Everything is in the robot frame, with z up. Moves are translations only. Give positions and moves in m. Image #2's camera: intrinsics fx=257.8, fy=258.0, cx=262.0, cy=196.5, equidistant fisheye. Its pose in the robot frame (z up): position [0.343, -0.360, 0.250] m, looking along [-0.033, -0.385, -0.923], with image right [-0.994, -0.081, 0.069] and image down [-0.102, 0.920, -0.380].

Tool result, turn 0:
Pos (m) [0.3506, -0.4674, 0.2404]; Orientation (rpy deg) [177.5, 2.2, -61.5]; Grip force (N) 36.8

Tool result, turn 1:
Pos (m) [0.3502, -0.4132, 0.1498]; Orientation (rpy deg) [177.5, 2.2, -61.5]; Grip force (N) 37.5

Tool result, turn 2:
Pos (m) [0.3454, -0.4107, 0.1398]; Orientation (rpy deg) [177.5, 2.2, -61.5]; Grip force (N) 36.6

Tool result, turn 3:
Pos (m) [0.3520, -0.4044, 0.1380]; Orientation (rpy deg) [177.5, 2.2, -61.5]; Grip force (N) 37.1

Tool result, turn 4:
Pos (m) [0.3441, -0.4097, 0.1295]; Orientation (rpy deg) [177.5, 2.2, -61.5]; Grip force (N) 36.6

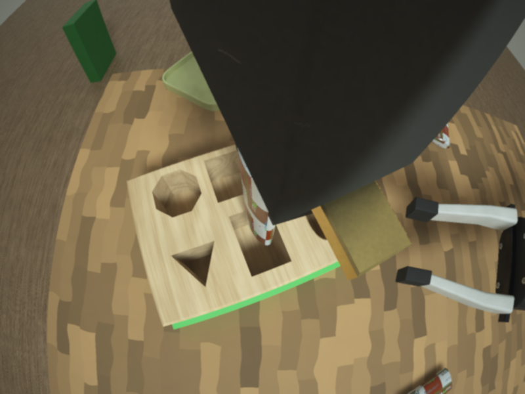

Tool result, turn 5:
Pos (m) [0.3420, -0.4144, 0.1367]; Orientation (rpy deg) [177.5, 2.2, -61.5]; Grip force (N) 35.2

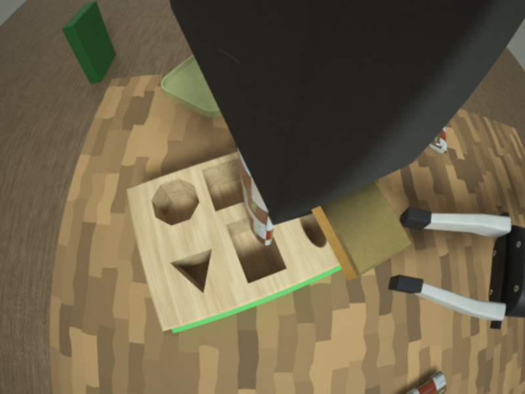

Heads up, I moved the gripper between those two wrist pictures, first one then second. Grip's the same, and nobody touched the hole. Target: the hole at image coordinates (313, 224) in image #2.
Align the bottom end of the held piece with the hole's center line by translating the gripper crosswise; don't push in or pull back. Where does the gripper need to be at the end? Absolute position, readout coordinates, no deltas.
[0.2991, -0.4206, 0.1367]
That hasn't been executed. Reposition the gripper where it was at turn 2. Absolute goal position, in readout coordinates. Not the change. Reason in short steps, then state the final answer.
Now at [0.3420, -0.4144, 0.1367]
Move by [0.0034, 0.0037, 0.0031]
x: 0.3420 + 0.0034 = 0.3454
y: -0.4144 + 0.0037 = -0.4107
z: 0.1367 + 0.0031 = 0.1398
Answer: [0.3454, -0.4107, 0.1398]
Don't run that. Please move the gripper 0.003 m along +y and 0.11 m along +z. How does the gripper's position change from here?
[0.0000, 0.0030, 0.1100]
